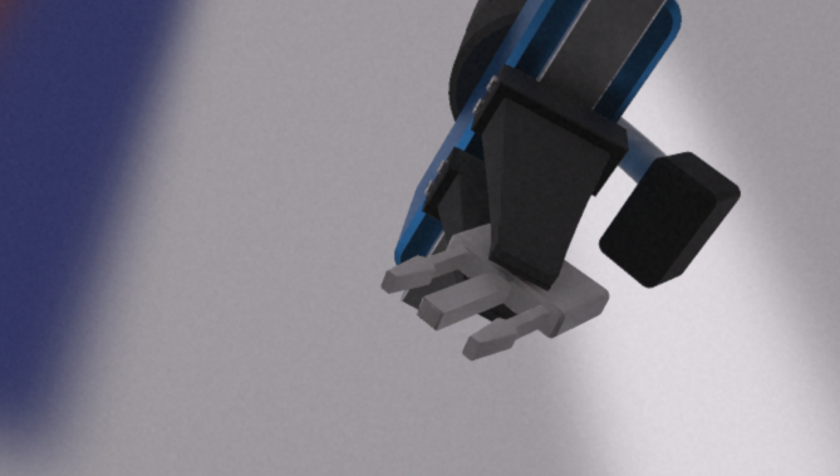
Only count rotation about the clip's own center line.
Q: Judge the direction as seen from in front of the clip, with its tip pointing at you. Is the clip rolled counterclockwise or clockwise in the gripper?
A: counterclockwise
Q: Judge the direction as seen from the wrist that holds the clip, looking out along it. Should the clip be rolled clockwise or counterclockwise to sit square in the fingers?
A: counterclockwise
